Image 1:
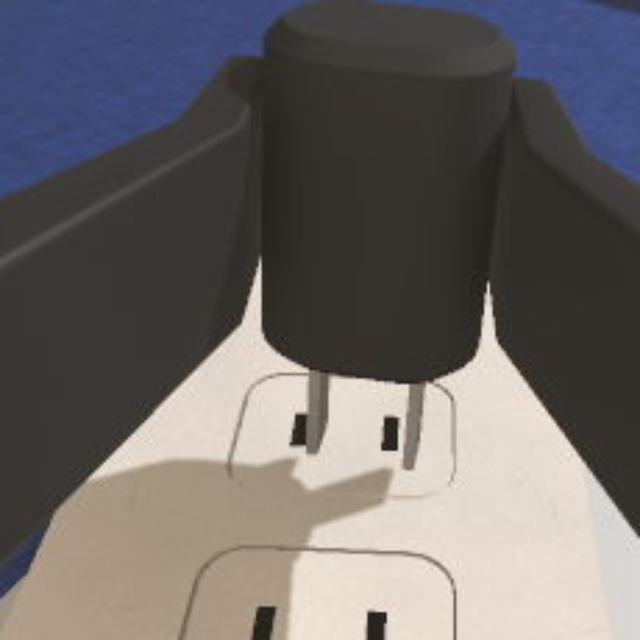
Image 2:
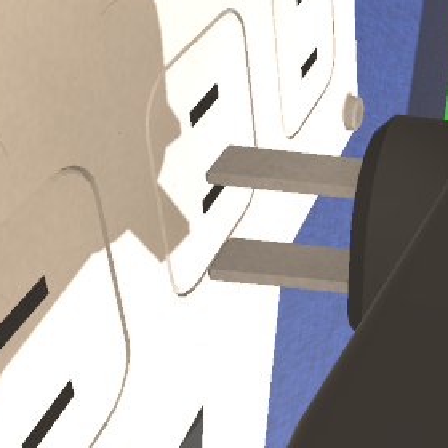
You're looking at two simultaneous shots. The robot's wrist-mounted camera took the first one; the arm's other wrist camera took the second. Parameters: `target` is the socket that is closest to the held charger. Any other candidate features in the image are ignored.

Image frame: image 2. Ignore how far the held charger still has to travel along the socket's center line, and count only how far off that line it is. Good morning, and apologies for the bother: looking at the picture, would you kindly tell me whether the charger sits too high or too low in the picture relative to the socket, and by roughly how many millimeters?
Too low, by 7 mm

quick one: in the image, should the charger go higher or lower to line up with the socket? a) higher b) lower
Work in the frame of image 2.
a

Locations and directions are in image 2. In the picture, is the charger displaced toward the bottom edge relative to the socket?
Yes

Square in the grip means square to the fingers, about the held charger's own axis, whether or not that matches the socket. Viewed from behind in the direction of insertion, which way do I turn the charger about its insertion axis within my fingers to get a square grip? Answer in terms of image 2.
Anticlockwise

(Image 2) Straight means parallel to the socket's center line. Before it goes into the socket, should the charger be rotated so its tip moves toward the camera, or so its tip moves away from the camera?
It should be rotated so its tip moves away from the camera.

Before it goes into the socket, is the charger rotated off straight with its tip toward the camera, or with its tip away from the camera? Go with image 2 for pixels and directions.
It's rotated with its tip toward the camera.

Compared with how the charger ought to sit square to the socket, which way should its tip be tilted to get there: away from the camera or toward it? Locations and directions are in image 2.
Away from the camera

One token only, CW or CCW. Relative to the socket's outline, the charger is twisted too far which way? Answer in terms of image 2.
CW

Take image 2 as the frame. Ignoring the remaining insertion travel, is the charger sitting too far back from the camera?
No.

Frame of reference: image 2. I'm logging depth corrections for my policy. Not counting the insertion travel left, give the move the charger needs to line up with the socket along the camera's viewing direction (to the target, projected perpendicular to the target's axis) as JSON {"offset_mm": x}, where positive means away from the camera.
{"offset_mm": 4}
